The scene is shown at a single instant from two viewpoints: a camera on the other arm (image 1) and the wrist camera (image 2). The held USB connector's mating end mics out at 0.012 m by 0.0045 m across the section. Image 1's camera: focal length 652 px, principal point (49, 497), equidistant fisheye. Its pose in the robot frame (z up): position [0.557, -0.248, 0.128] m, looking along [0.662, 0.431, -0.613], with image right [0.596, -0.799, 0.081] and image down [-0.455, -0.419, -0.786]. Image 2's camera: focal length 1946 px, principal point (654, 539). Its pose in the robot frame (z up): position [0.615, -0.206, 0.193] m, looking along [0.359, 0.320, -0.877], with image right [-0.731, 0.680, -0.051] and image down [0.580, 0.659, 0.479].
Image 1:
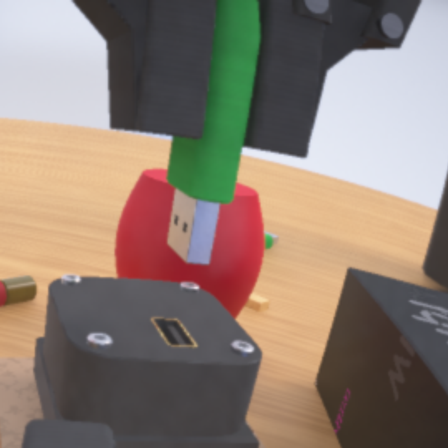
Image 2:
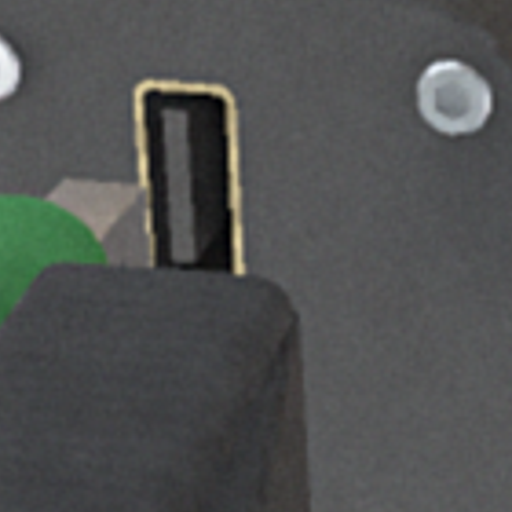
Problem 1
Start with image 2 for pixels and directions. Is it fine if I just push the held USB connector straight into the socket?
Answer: Yes. It's lined up and straight, so push it straight in.
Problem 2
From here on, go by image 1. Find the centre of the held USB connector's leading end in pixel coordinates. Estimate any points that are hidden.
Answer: (187, 254)
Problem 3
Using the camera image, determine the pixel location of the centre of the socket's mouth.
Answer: (173, 331)
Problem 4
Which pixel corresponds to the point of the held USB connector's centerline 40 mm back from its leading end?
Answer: (220, 40)
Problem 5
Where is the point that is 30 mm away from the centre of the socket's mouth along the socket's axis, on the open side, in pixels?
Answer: (199, 180)
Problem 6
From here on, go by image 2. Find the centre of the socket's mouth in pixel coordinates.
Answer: (190, 192)
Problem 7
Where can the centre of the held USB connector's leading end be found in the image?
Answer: (113, 288)
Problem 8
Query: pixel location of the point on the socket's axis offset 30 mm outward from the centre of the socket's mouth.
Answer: (25, 397)
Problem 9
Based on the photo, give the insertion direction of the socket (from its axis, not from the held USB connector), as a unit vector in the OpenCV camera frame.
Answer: [0.05, -0.48, 0.88]
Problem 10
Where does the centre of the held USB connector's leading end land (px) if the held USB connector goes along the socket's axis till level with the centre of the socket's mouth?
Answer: (190, 192)
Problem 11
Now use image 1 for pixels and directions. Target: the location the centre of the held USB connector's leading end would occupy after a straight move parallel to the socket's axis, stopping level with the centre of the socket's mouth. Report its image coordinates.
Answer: (173, 331)
